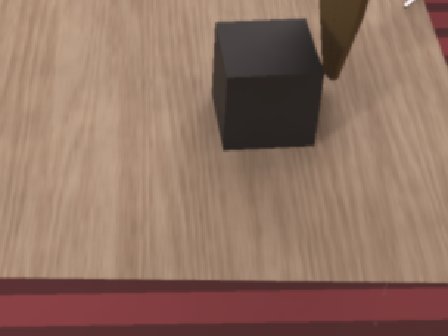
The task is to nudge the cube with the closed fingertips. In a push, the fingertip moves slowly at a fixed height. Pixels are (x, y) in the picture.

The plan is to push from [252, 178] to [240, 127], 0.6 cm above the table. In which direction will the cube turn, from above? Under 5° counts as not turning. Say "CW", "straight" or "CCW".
CW
